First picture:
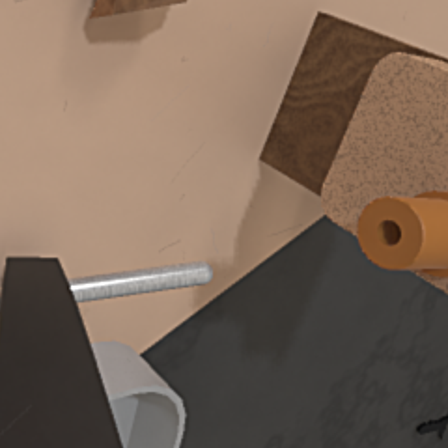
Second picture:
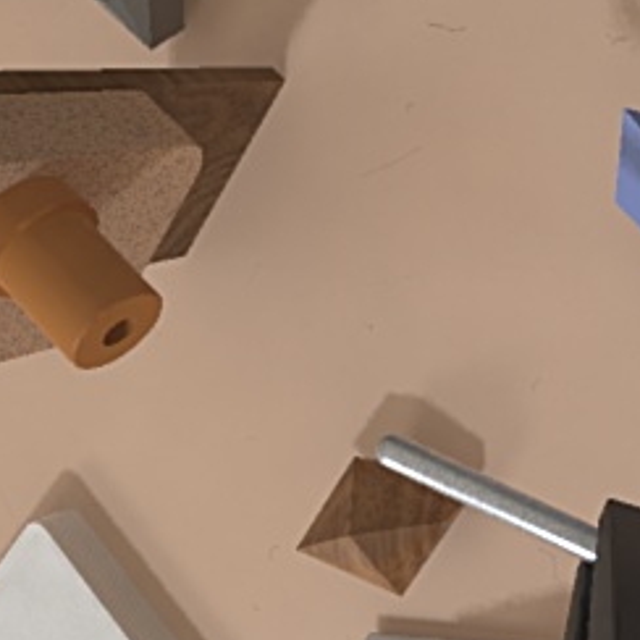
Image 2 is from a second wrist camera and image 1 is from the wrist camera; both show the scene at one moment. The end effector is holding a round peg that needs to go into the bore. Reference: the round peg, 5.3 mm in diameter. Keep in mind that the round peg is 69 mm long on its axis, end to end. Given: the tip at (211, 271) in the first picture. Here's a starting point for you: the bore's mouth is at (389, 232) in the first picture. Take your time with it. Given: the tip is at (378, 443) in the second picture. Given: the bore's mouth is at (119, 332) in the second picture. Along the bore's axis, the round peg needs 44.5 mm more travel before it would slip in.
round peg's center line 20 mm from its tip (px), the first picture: (129, 282)
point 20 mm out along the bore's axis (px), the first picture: (336, 232)
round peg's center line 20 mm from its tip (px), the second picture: (493, 497)
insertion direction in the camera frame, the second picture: [-0.71, -0.67, 0.22]
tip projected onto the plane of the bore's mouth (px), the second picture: (195, 255)
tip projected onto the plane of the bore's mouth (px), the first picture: (335, 268)

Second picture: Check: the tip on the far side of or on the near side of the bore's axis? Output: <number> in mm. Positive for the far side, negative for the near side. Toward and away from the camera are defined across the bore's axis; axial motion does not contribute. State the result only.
-3.3

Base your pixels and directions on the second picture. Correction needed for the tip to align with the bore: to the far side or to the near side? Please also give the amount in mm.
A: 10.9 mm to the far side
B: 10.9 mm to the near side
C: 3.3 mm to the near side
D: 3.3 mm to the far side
D

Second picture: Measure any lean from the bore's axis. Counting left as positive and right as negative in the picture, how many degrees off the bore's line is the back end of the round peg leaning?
-20°

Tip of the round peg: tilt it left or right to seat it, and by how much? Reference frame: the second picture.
Right by 20°
